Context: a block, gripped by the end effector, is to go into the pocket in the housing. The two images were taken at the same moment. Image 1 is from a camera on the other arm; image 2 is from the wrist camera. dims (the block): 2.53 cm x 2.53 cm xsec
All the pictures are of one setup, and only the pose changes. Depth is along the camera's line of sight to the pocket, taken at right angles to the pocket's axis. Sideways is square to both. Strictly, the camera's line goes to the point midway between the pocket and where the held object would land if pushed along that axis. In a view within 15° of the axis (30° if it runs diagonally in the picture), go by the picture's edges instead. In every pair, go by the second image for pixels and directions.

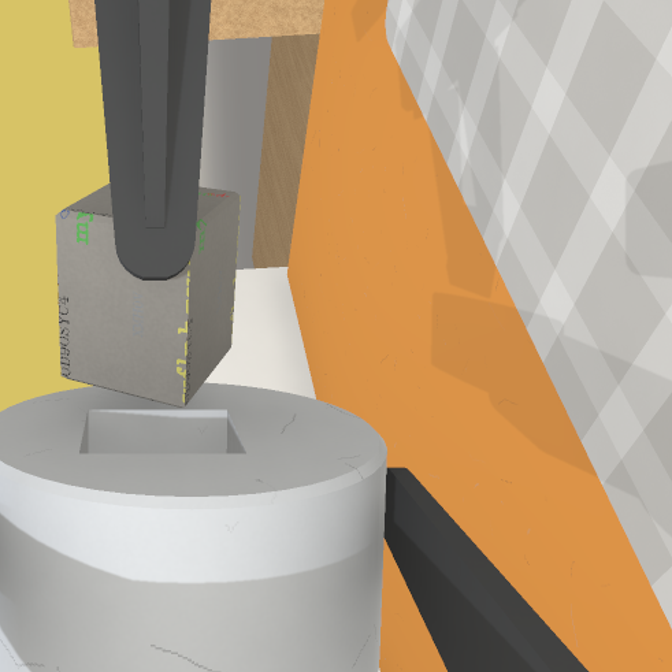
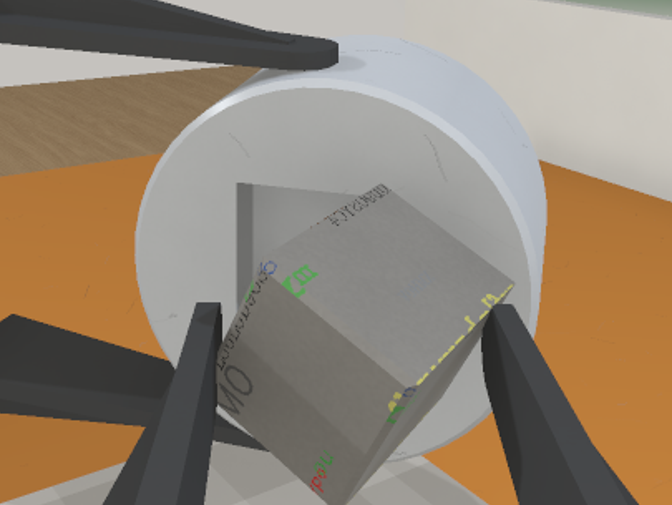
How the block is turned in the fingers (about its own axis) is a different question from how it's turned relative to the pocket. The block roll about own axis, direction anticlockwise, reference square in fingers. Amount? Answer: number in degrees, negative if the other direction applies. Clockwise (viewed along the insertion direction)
-25
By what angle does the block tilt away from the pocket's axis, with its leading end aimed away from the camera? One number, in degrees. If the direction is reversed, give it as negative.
-7
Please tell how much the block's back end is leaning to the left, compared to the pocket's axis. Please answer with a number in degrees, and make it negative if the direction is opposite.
16
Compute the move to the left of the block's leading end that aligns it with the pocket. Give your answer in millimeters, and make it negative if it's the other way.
17
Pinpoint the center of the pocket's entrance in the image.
[310, 263]
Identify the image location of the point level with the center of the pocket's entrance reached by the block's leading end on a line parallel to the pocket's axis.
[421, 269]

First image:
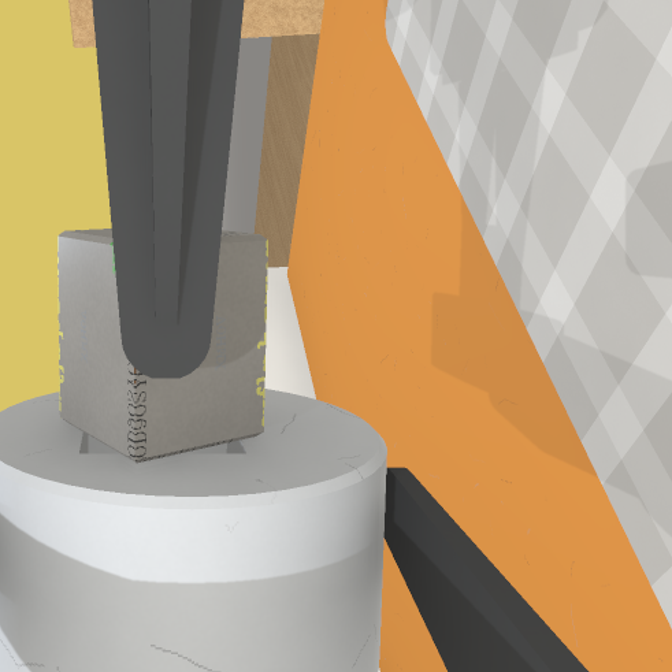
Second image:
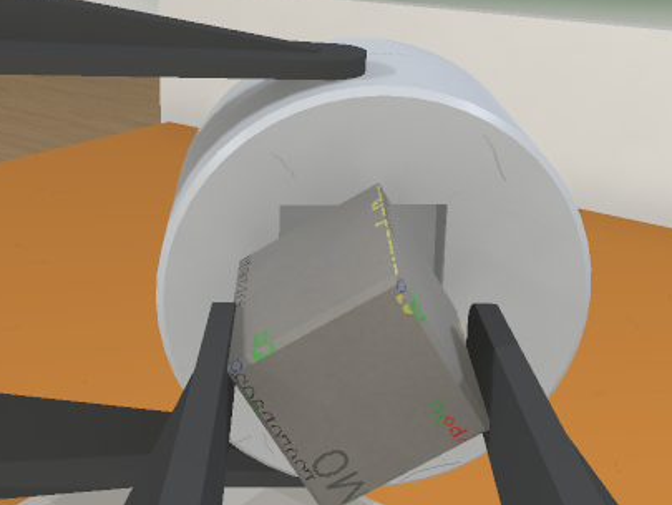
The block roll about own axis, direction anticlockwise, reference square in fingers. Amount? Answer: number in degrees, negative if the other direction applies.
32
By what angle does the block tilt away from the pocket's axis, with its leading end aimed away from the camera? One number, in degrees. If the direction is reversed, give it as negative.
0
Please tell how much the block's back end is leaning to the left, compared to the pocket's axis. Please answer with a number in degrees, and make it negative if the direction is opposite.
2
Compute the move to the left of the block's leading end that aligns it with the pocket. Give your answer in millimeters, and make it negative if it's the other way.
-2
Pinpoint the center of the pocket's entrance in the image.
[361, 282]
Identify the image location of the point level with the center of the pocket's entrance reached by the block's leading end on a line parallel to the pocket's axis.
[348, 280]

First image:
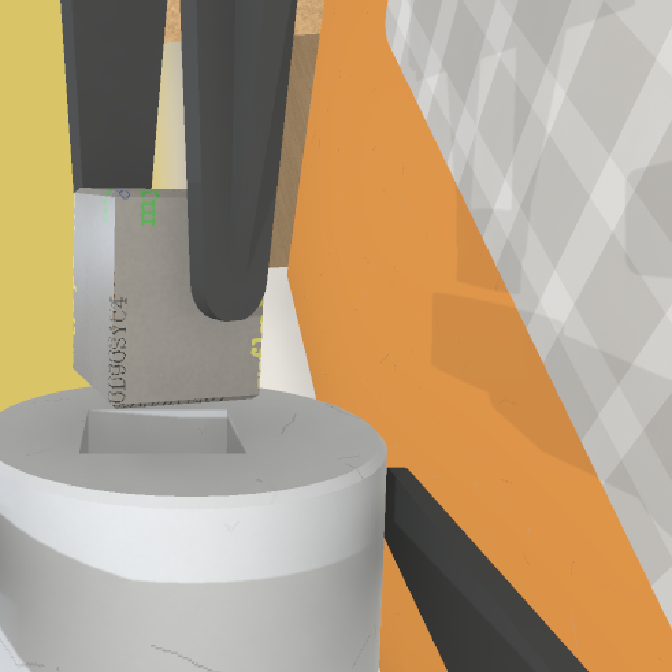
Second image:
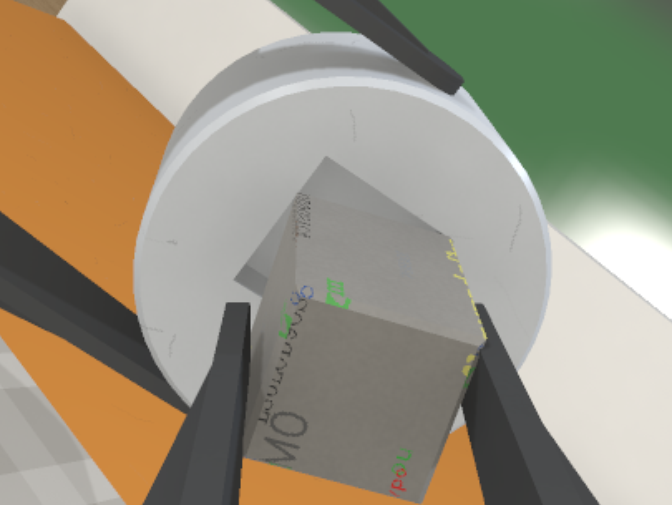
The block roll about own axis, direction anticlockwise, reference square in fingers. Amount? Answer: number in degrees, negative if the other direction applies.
-17
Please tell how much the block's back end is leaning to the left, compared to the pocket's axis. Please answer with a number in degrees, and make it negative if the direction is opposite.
2
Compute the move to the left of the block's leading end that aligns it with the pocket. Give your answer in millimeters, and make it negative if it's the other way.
0
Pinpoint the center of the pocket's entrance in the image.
[343, 260]
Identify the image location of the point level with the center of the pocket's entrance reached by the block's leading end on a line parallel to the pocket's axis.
[345, 262]
